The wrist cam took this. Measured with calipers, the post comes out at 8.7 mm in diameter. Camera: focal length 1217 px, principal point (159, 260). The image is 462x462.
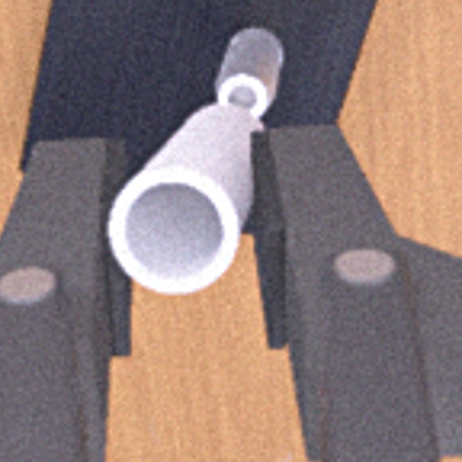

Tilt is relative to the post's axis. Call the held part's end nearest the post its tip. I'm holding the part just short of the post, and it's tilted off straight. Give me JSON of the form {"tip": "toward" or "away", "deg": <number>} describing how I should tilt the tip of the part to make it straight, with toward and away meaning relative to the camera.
{"tip": "toward", "deg": 12}
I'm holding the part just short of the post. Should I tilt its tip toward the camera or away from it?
Toward the camera.
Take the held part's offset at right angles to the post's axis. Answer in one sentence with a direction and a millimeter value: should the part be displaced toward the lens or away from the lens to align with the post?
It should be displaced 2 mm away from the lens.
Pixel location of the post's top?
(242, 98)
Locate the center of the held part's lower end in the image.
(224, 148)
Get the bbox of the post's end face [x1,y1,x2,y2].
[219, 76, 266, 120]
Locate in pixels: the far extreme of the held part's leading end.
(212, 191)
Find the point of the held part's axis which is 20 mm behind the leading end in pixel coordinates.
(206, 177)
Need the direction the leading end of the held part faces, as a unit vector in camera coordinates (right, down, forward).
[0.15, -0.25, 0.96]
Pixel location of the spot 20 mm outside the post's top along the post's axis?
(228, 149)
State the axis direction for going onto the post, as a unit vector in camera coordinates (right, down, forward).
[0.15, -0.45, 0.88]
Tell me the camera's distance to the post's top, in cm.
17.7 cm
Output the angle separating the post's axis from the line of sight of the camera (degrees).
20°
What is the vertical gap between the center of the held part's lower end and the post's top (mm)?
25 mm
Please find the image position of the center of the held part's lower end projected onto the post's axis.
(225, 162)
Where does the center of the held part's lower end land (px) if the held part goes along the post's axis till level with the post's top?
(242, 86)
